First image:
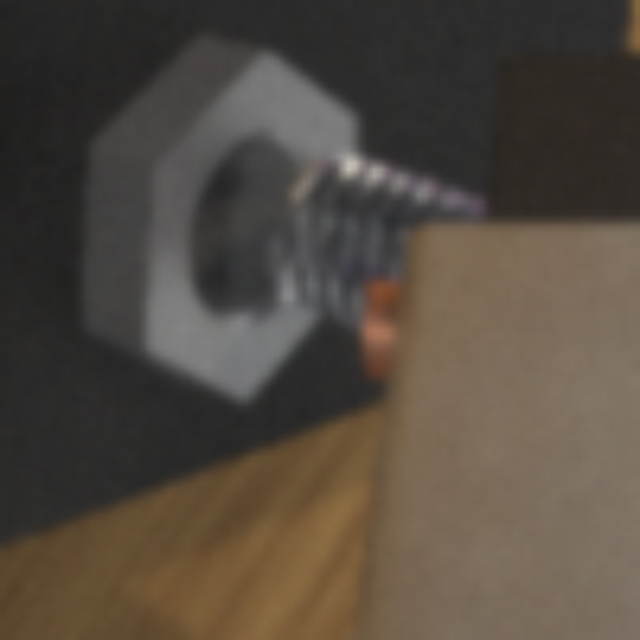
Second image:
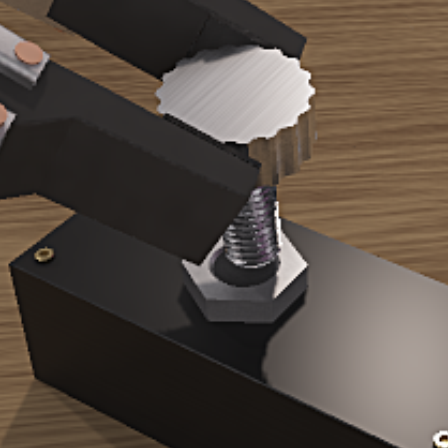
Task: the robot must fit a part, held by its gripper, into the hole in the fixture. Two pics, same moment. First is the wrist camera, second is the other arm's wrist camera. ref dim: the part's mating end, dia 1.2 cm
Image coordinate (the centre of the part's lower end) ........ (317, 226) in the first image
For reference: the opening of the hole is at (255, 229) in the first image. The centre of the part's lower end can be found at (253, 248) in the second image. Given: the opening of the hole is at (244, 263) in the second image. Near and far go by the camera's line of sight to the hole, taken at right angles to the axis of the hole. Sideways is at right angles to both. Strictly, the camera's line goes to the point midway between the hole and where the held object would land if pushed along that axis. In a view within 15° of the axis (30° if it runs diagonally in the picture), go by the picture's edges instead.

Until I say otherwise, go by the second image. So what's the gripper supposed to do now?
Swing the part's rear end 2° right and 6° away from the camera, pivoting on its tip. Move the part 1.9 mm left. Then guide it straight in.
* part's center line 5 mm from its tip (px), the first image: (375, 249)
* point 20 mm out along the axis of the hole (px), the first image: (487, 294)
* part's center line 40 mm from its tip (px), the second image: (235, 98)
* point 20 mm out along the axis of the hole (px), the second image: (239, 187)
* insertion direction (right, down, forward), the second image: [-0.03, 0.76, 0.65]
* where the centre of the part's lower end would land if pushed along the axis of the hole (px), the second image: (254, 264)
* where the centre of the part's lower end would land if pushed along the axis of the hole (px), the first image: (271, 213)
